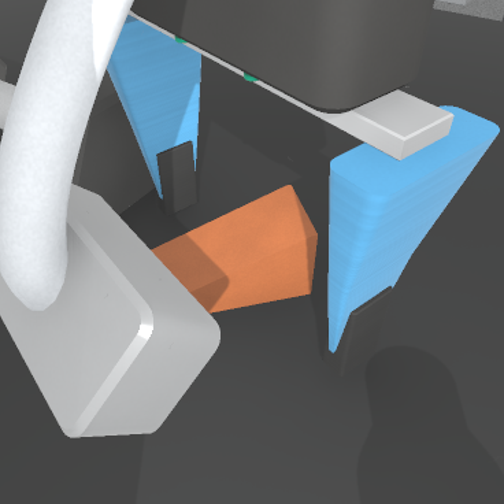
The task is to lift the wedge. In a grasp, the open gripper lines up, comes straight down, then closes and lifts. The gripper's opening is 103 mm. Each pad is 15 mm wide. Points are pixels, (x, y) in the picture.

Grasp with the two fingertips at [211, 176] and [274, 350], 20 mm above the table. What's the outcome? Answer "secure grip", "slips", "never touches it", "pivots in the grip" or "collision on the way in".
secure grip
